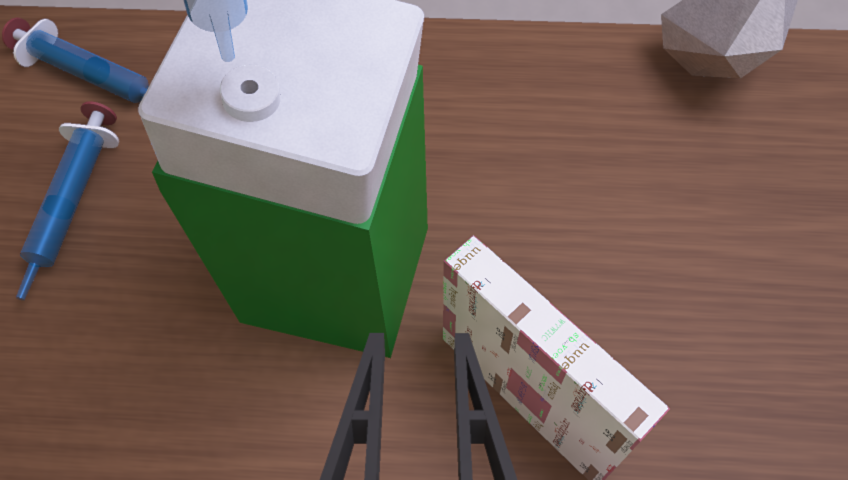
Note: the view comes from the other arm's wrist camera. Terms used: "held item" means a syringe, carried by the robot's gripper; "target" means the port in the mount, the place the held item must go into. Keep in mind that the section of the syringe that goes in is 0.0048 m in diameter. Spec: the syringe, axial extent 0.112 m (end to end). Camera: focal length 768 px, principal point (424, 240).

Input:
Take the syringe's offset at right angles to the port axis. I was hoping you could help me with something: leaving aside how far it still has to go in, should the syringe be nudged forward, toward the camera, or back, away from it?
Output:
forward

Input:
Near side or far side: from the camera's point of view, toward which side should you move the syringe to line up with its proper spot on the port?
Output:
Near side

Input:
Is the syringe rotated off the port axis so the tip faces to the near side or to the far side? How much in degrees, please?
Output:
far side, 4°

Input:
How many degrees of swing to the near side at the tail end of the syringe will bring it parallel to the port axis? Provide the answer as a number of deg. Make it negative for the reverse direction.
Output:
-4
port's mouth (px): (249, 86)
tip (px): (228, 56)
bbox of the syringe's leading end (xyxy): [221, 50, 235, 62]
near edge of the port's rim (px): (250, 94)
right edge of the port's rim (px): (258, 85)
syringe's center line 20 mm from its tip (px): (217, 10)
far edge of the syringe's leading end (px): (227, 50)
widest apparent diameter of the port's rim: 18 px
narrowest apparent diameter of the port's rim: 14 px
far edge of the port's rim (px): (248, 79)
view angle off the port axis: 38°
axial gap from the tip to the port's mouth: 9 mm
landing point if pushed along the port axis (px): (232, 77)
